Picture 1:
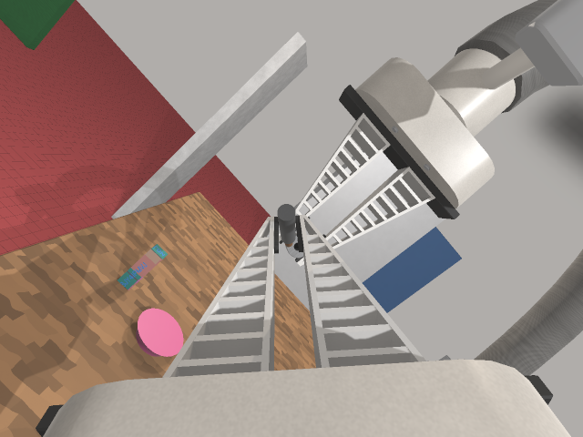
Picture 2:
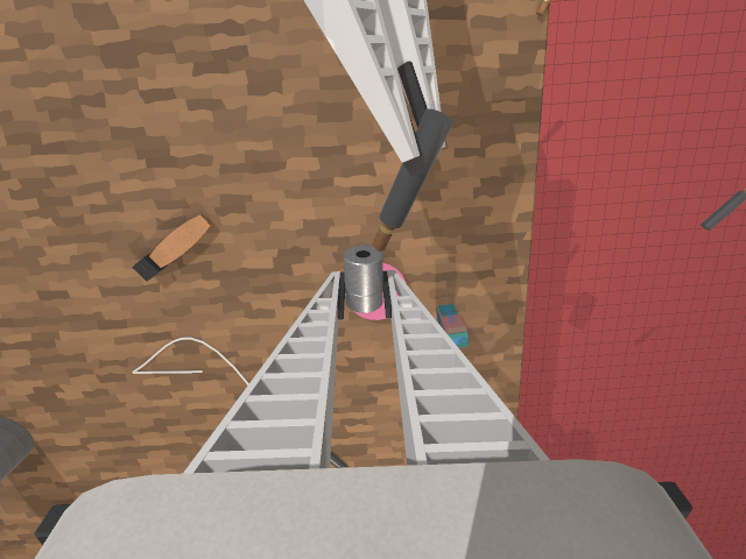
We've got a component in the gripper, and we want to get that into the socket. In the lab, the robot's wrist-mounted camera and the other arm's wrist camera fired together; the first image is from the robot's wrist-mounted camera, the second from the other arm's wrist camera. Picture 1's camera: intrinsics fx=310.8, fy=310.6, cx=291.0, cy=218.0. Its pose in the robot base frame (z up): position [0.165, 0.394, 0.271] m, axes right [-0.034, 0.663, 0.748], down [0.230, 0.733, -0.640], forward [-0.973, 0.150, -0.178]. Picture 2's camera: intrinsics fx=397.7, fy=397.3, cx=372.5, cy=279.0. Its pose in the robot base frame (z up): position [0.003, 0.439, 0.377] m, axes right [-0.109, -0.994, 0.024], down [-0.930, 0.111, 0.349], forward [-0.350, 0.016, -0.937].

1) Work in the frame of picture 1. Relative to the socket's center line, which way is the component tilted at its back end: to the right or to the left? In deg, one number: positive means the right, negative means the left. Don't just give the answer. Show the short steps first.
Tip at [288, 243]
50 mm back along its center line: [286, 216]
If it were straight, that would be at [294, 252]
The difference has a component of 6.9 px to the left
At about 1.85 px/mm, that's 6.9 / 1.85 = 3.7 mm
Its back end leans asin(3.7 / 50) = 4° that way, so its tip points to the right
So: -4
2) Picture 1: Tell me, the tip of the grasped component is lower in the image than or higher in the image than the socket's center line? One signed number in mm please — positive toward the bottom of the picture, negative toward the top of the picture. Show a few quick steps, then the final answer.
Tip at [288, 243], socket at [298, 246]
Gap along the axis ≈ 1.7 mm
Pushed straight in, it lands at [288, 242]
Its miss has a component of 3.8 px toward the top of the picture
Scale that way ≈ 1.42 px/mm
Offset = 3.8 / 1.42 = 2.7 mm
So: -2.7
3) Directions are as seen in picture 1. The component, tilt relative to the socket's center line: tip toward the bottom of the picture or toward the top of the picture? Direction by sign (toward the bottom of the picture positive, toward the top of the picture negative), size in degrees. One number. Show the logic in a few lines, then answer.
Tip at [288, 243]
50 mm back along its center line: [286, 216]
If it were straight, that would be at [294, 252]
The difference has a component of 35.3 px toward the top of the picture
At about 1.85 px/mm, that's 35.3 / 1.85 = 19.1 mm
Its back end leans asin(19.1 / 50) = 22° that way, so its tip points toward the bottom of the picture
So: 22
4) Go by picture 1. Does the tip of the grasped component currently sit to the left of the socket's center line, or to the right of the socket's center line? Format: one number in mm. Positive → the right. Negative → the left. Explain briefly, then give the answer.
Tip at [288, 243], socket at [298, 246]
Gap along the axis ≈ 1.7 mm
Pushed straight in, it lands at [288, 242]
Its miss has a component of 9.4 px to the left
Scale that way ≈ 1.42 px/mm
Offset = 9.4 / 1.42 = 6.6 mm
So: -6.6
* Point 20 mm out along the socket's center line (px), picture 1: [300, 250]
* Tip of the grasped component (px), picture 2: [378, 246]
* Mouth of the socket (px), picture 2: [363, 254]
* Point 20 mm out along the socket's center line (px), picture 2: [361, 207]
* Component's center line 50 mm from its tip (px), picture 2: [431, 134]
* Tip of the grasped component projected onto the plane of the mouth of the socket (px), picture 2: [378, 249]
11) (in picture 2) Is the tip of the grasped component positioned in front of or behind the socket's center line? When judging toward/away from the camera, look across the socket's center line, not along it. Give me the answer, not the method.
Behind
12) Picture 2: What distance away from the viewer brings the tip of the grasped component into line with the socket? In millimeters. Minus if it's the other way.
-3.3
